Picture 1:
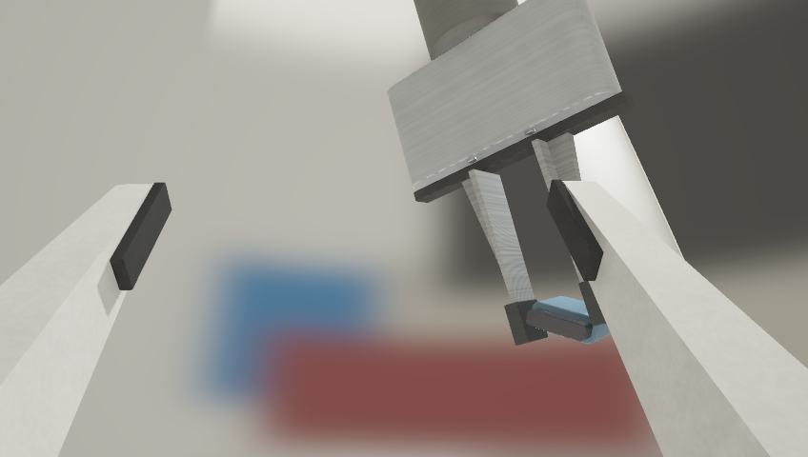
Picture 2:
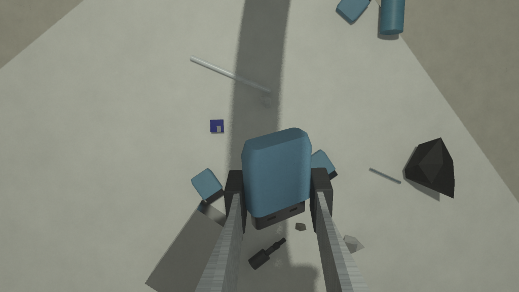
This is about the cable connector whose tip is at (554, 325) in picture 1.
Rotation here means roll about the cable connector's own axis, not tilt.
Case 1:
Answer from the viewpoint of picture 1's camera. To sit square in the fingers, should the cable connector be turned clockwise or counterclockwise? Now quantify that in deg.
30° counterclockwise

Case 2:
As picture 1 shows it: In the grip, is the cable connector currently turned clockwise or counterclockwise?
Clockwise

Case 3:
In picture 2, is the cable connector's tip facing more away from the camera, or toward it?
Away

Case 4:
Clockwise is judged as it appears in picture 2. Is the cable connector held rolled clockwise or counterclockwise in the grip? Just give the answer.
Counterclockwise

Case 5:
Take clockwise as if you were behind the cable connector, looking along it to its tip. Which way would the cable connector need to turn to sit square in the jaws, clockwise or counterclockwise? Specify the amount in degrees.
30° clockwise
